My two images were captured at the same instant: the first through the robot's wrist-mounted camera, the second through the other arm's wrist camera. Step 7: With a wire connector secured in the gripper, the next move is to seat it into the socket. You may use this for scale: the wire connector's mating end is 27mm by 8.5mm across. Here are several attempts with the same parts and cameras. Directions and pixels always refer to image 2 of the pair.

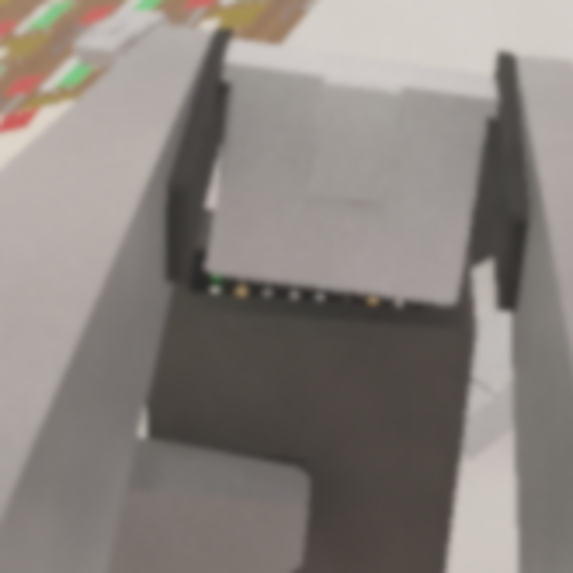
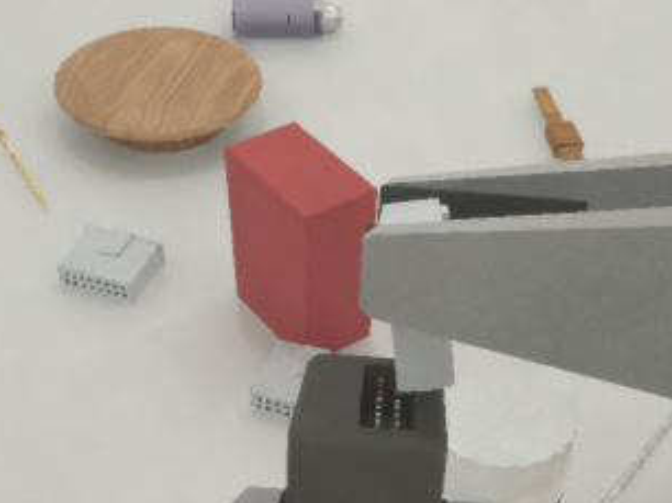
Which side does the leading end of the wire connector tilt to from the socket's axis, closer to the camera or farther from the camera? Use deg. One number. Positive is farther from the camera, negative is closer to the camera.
-4
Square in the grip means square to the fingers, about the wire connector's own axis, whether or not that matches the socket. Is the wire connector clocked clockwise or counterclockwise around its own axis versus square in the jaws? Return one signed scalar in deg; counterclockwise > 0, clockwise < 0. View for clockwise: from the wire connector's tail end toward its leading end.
2
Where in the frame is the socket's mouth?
[389, 395]
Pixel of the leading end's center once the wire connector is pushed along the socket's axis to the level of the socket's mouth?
[423, 391]

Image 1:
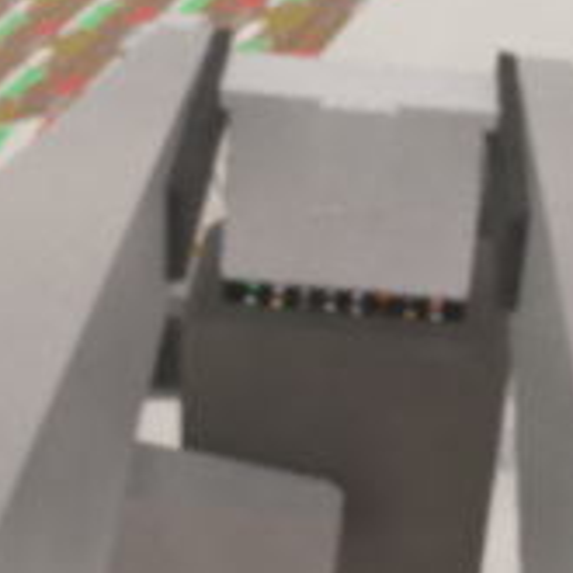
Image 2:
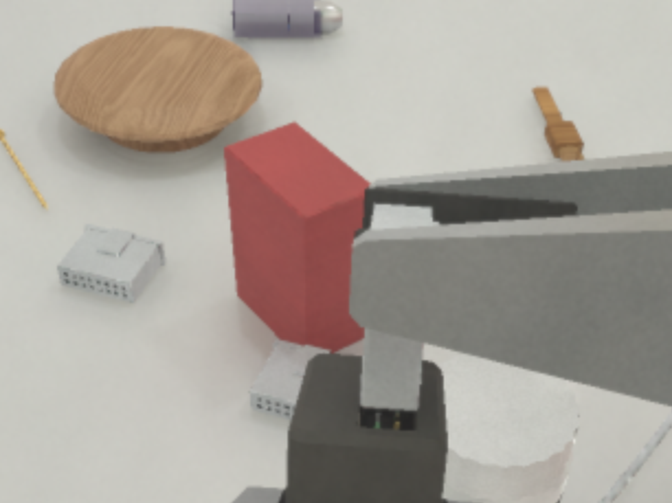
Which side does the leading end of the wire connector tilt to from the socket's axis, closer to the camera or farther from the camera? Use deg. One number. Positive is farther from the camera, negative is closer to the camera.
0
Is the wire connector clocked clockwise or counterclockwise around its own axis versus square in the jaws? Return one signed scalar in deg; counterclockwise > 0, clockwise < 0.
0
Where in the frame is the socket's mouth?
[389, 395]
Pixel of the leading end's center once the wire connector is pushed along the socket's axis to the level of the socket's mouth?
[389, 395]
